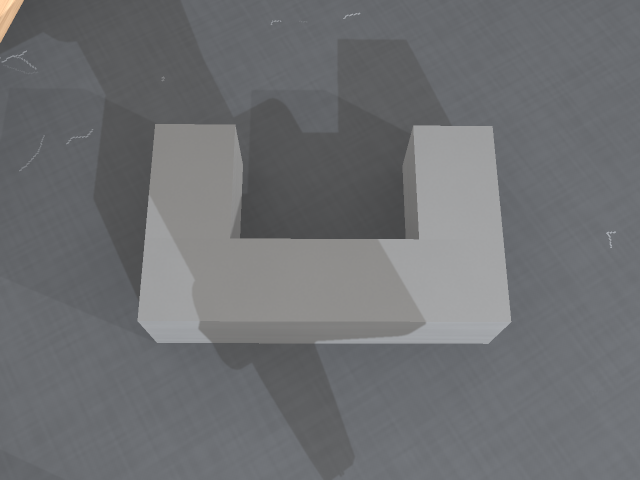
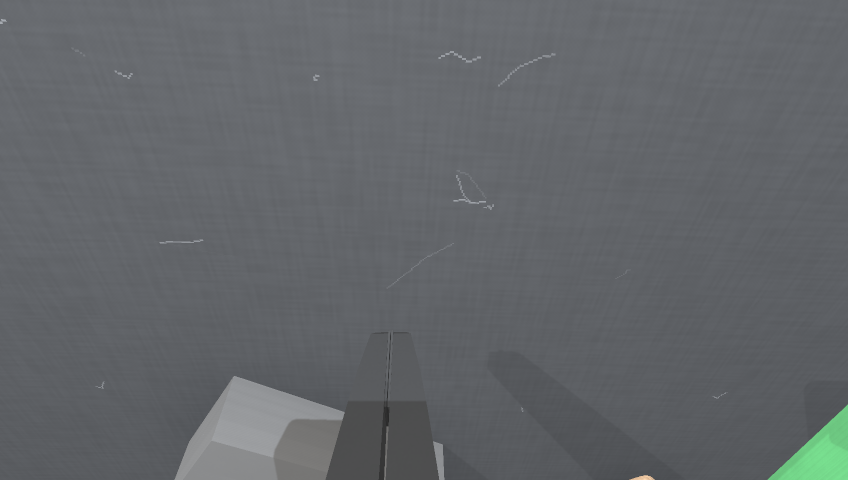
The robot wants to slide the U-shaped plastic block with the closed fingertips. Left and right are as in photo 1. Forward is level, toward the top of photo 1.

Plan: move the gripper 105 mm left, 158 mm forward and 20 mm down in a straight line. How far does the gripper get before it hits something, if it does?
About 103 mm
